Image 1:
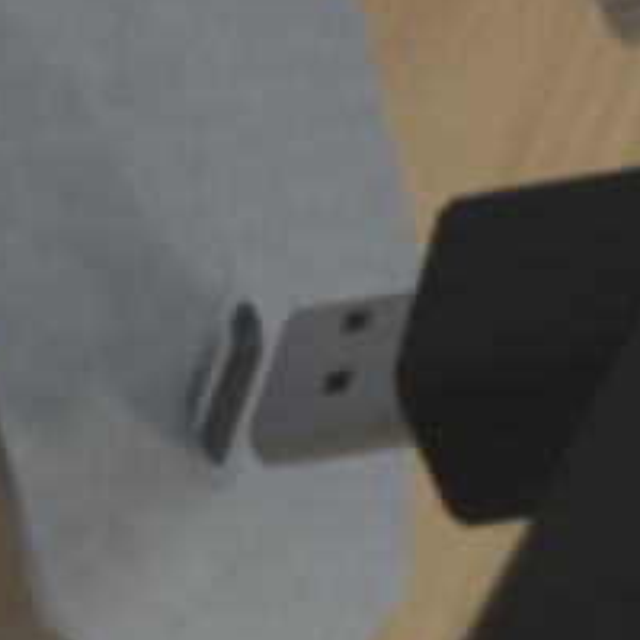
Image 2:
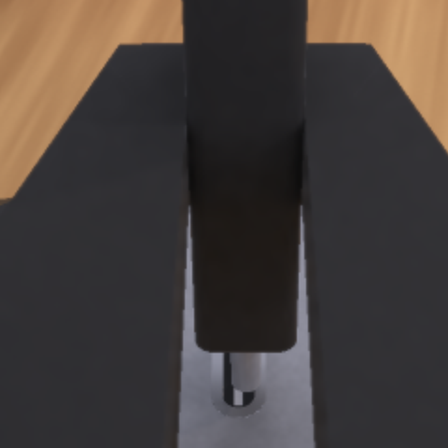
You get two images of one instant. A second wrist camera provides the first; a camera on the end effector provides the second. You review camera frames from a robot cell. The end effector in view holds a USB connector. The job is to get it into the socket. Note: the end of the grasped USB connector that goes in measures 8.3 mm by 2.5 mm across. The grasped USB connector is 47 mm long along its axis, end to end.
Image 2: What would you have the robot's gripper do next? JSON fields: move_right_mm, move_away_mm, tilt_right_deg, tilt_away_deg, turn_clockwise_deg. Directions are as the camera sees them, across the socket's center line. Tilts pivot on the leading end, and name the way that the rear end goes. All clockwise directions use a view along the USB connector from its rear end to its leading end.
{"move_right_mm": -0.6, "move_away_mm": 0.1, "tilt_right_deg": 0, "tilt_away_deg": 0, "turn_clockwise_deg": 0}
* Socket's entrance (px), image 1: [230, 380]
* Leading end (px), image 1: [277, 387]
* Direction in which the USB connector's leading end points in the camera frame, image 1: [-0.98, 0.16, 0.12]
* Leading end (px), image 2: [245, 355]
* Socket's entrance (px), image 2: [238, 368]
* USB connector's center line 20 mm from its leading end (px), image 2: [245, 182]
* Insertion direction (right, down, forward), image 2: [0.01, 0.81, 0.59]
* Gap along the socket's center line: 0.2 cm
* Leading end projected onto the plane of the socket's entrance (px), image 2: [245, 369]
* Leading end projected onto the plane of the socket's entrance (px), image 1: [235, 394]
